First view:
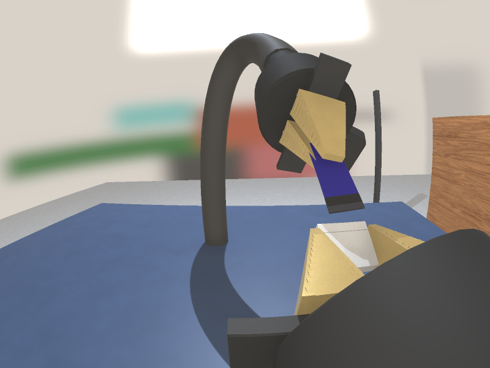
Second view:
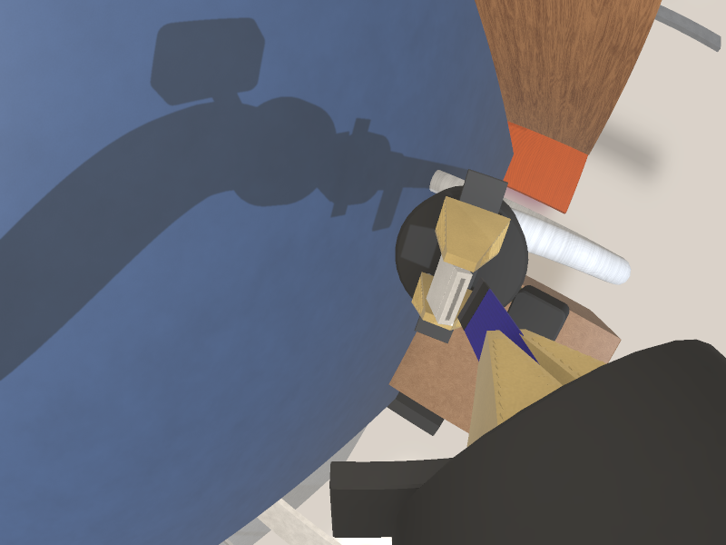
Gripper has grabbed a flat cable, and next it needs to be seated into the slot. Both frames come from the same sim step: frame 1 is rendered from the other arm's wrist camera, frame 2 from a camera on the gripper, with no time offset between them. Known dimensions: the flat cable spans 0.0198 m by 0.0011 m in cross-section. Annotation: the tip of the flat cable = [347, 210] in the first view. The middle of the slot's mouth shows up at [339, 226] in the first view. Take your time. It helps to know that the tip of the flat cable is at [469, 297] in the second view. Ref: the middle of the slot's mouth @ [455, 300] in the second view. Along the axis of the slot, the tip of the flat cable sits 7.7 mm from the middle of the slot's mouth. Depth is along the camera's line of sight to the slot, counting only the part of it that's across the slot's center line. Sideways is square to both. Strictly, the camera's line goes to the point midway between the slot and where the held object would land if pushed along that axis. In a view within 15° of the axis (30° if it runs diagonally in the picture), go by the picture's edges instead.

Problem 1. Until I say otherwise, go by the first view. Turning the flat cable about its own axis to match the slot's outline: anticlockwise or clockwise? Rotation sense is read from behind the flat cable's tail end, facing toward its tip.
anticlockwise

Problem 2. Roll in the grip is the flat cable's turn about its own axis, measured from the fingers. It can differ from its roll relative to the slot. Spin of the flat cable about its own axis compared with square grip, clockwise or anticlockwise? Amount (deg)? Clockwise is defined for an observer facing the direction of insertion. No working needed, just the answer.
20.5° clockwise

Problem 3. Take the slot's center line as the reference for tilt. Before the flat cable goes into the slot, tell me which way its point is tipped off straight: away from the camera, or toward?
Toward
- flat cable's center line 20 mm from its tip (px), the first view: [336, 182]
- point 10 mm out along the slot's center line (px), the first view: [334, 209]
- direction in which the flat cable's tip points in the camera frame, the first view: [0.01, 0.70, -0.72]
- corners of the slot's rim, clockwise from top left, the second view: [461, 278], [465, 279], [449, 320], [445, 320]
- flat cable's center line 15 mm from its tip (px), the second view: [481, 317]
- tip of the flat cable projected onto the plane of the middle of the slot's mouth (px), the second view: [463, 289]
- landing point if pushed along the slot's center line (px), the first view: [351, 223]
